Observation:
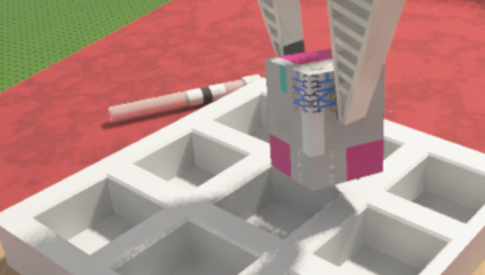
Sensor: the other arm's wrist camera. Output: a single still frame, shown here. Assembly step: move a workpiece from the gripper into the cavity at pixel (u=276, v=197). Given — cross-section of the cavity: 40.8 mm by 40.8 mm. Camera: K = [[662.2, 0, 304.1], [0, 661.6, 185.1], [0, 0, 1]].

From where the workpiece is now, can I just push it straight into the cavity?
Not yet. Tilt the workpiece's tail end 11° nearer to the camera, pivoting on its lower end. Roll it 21° anticlockwise, as seen from its tail end. Move the workpiece 2.19 cm to the left. Then guide it straight in.
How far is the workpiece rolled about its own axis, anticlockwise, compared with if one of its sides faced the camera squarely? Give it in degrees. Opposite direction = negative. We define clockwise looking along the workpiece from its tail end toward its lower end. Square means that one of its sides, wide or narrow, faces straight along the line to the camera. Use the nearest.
32
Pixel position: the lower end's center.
x=325, y=168
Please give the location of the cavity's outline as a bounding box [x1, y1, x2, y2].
[212, 163, 339, 237]
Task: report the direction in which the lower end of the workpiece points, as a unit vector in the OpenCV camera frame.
[0.03, 0.92, 0.39]
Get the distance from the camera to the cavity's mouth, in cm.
30.1 cm
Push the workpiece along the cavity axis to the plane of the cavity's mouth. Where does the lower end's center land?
x=325, y=197
